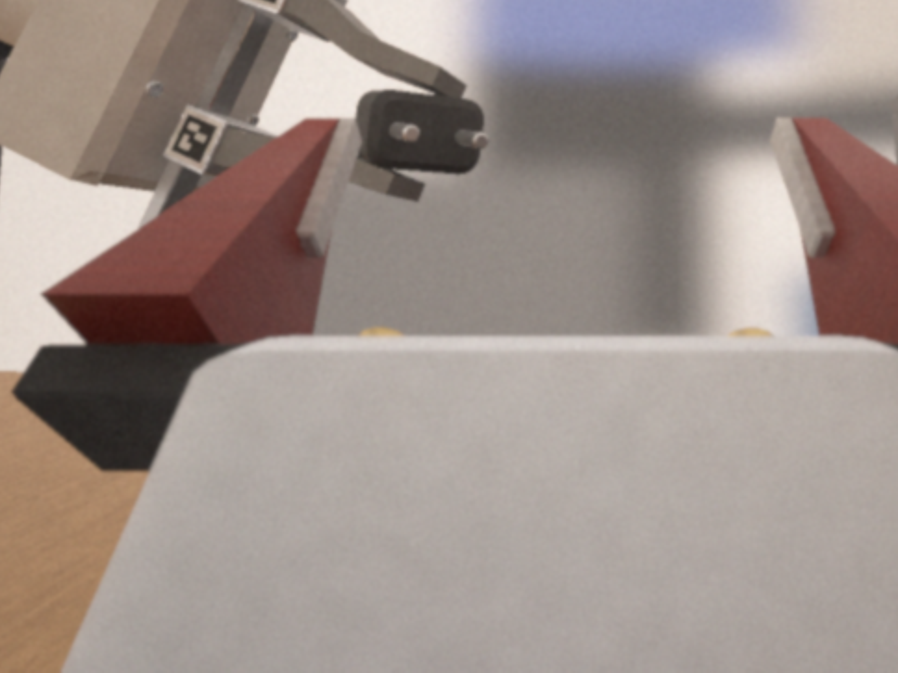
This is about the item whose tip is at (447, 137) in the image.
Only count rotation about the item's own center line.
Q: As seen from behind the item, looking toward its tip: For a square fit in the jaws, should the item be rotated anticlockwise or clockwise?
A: anticlockwise
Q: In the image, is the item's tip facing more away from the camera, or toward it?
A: toward
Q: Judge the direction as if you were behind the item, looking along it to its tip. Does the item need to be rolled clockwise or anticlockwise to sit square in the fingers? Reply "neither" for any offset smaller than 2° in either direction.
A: anticlockwise
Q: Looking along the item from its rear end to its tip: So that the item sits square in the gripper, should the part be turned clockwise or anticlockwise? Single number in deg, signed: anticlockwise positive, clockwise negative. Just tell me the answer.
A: 16
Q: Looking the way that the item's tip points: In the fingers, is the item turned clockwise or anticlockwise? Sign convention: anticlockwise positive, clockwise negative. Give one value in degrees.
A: -16
